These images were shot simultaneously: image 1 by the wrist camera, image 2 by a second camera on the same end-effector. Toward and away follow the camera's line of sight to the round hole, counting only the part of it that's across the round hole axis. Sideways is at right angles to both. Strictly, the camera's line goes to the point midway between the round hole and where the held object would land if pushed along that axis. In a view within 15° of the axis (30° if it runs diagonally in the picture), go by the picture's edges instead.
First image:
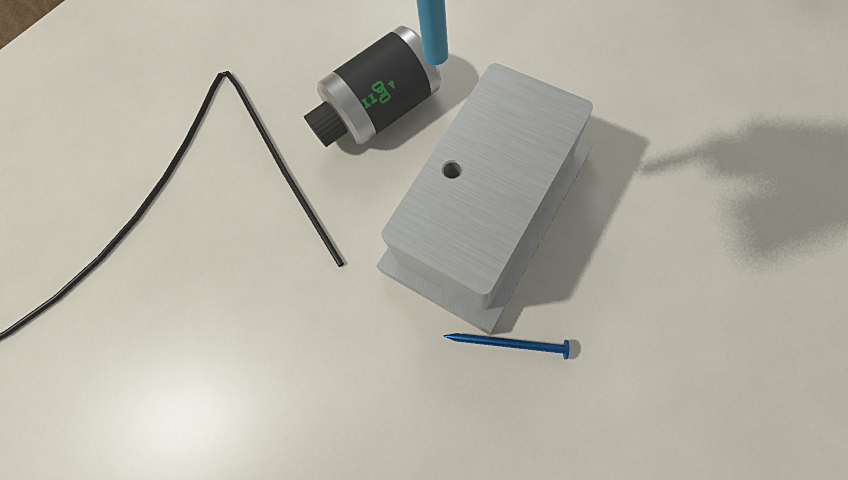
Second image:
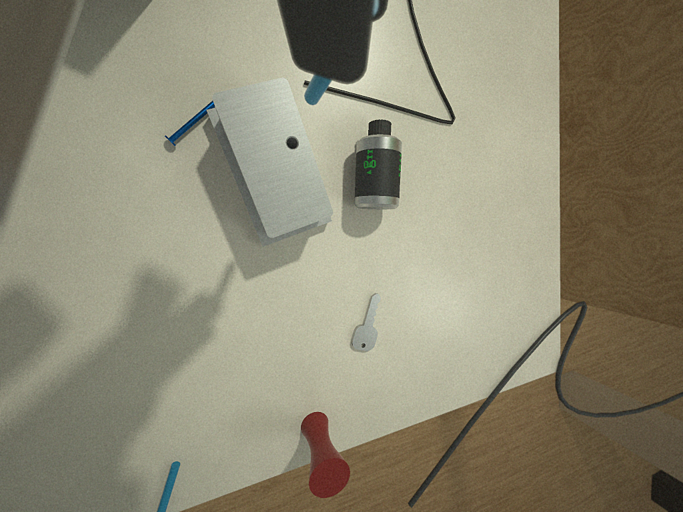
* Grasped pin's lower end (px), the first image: (436, 55)
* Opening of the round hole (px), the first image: (452, 169)
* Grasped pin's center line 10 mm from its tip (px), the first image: (432, 20)
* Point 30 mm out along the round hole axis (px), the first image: (447, 121)
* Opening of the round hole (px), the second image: (292, 142)
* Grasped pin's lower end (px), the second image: (311, 97)
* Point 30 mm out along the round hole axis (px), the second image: (299, 124)
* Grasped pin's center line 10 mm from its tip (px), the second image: (318, 85)
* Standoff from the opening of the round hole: 58 mm
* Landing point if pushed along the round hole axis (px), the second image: (293, 141)
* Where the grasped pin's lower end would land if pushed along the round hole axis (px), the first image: (449, 170)
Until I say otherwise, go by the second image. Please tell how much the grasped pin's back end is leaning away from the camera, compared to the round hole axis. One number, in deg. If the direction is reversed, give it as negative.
-1.3
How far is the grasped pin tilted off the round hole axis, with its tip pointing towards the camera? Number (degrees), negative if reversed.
-1.3
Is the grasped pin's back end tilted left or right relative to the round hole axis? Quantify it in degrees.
Right, 2.7 deg
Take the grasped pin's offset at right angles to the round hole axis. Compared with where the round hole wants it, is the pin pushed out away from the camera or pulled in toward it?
Pushed out
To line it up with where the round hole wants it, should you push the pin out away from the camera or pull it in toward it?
Pull in
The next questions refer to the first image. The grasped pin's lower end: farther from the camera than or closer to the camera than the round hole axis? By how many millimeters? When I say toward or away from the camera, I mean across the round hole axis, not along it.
0 mm
